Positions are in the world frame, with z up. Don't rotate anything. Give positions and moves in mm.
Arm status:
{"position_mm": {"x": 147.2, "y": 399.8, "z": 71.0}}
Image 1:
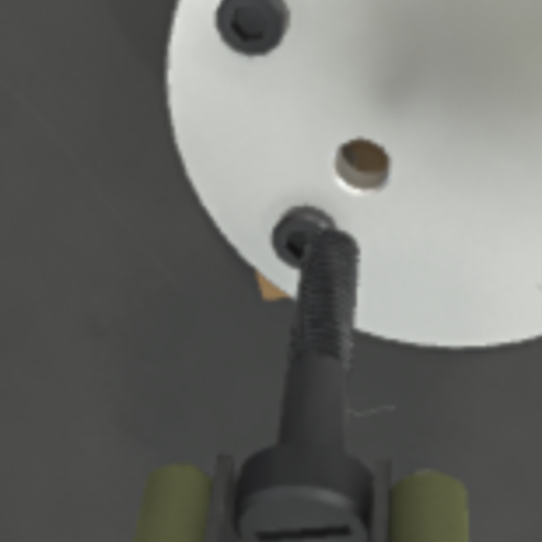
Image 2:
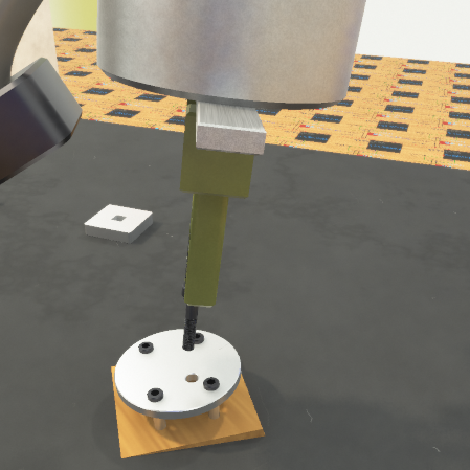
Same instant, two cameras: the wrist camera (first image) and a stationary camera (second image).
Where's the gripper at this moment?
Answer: {"x": 147.2, "y": 399.8, "z": 71.0}
